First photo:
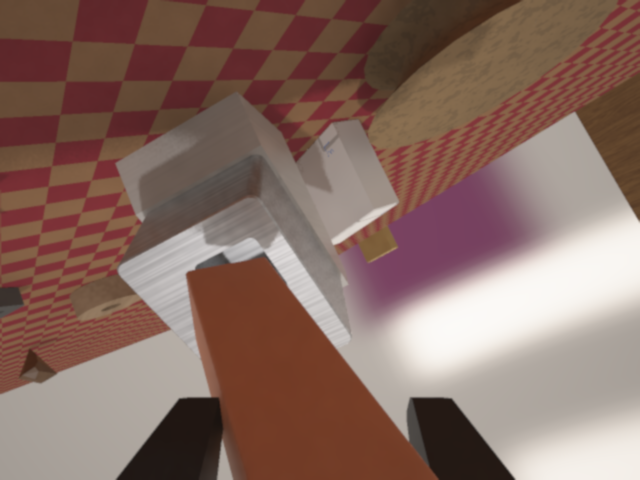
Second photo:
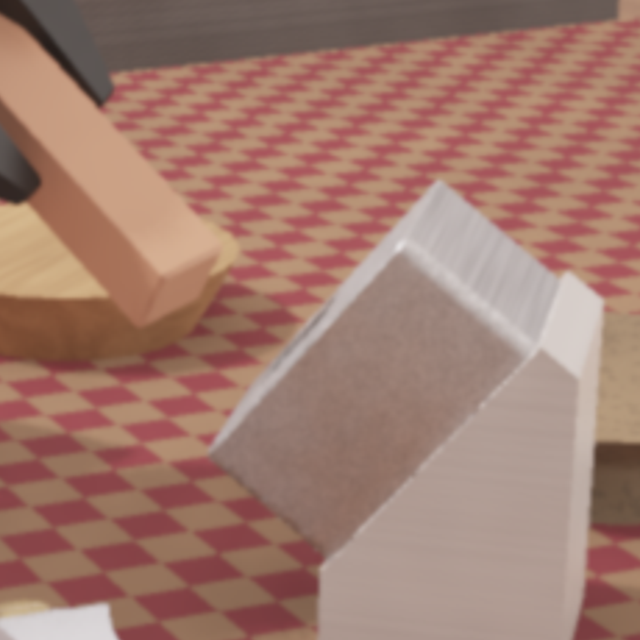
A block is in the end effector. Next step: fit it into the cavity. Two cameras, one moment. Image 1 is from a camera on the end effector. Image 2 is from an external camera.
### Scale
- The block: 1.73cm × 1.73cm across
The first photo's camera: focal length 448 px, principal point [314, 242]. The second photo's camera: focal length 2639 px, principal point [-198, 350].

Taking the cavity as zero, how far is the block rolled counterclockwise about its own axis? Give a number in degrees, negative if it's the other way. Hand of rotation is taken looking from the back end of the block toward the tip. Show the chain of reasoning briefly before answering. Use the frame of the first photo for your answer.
Across its tip, its midline runs from [194, 305] to [264, 291]
Matched to the cavity, that would run from [201, 319] to [259, 277]
So it's rolled about 28° clockwise
Answer: -28
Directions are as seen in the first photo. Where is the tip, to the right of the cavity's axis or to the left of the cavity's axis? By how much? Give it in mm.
left, 2.0 mm
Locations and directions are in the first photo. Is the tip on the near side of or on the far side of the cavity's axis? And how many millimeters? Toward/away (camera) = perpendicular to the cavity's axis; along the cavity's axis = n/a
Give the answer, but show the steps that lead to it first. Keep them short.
The first photo: tip at [230, 298], cavity at [242, 277]
The second photo: tip at [182, 288], cavity at [298, 340]
Let g be the gap along the axis, d the offset away from the first photo's camera, and s the offset to the right in the first photo
s ≈ -2.0 mm
In the first photo it looks 4.8 mm out along the axis: 0.58 g + 0.81 d + 0.01 s = 4.8
In the second photo it looks 23.9 mm out along the axis: 1.0 g - 0.05 d + 0.03 s = 23.9
Solving: g = 23.4 mm, d = -10.8 mm
Answer: near side, 10.8 mm
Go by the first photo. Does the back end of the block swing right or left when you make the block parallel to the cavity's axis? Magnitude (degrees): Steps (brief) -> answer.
Tip at [230, 298]
30 mm back along its center line: [268, 378]
If it were straight, that would be at [212, 413]
The difference has a component of 50.2 px right
At about 6.25 px/mm, that's 50.2 / 6.25 = 8.0 mm
Its back end leans asin(8.0 / 30) = 15° that way, so its tip points left
Answer: left, 15°
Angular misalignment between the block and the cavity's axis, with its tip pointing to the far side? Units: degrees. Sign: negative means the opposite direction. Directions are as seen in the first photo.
14
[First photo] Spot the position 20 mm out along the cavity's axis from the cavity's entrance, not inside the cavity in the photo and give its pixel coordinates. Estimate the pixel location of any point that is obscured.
[235, 325]
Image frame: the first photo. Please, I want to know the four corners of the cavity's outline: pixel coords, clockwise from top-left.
[191, 267], [253, 235], [290, 287], [232, 314]
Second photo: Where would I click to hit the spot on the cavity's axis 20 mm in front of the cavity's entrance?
[219, 273]
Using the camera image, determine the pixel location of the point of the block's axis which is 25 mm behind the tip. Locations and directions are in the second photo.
[103, 202]
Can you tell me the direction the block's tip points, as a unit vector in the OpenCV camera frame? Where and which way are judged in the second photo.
[0.58, 0.71, -0.39]
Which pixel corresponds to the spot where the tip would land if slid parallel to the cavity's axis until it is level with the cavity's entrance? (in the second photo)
[273, 365]
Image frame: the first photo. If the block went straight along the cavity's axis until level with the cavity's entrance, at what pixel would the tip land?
[239, 243]
